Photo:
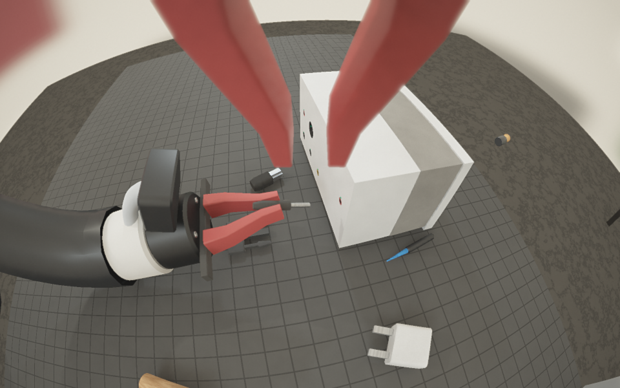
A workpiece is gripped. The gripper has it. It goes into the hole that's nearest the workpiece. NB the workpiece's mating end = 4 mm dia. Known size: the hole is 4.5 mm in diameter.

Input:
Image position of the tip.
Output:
(309, 204)
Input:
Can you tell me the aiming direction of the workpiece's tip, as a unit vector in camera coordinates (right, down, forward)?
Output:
[0.92, 0.00, 0.39]
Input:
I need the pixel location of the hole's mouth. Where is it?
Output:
(340, 201)
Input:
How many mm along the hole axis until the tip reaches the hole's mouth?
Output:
28 mm
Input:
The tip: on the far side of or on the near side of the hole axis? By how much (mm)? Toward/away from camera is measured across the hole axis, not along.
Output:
Can't tell exactly from this view: somewhere between 13 mm to the near side and 1 mm to the far side. A closer look or another angle would help.
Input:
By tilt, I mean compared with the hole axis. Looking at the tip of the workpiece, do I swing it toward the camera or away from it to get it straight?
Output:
Toward
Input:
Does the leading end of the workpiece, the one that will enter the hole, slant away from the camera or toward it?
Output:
away
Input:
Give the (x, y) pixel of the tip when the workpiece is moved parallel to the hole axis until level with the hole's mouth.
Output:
(340, 199)
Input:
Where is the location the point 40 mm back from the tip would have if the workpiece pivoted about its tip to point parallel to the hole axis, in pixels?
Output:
(263, 213)
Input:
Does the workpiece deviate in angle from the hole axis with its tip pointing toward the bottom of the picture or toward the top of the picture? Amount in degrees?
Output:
down, 9 degrees
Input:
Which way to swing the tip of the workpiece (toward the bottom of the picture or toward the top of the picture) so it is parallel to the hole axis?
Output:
up
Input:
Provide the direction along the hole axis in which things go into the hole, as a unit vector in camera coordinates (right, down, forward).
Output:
[0.97, -0.18, 0.17]
